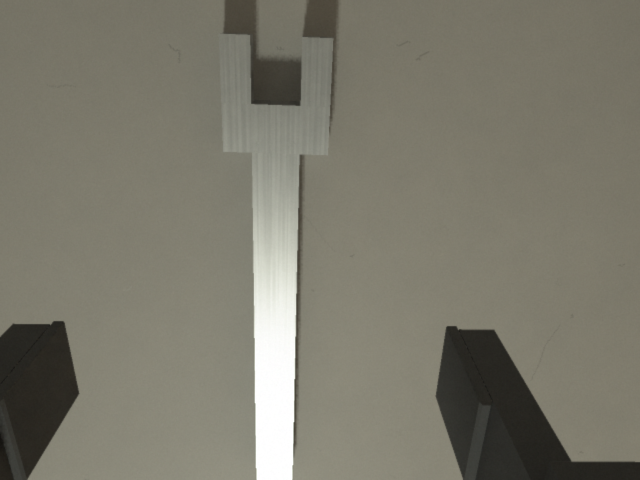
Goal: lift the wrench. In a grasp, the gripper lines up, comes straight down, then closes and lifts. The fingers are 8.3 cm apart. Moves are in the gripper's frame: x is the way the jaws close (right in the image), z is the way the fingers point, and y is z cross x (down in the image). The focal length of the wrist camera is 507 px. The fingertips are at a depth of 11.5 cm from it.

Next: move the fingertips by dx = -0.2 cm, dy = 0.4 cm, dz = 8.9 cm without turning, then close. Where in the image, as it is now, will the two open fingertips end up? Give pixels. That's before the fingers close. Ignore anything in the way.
[167, 223] and [380, 227]

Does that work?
Yes.
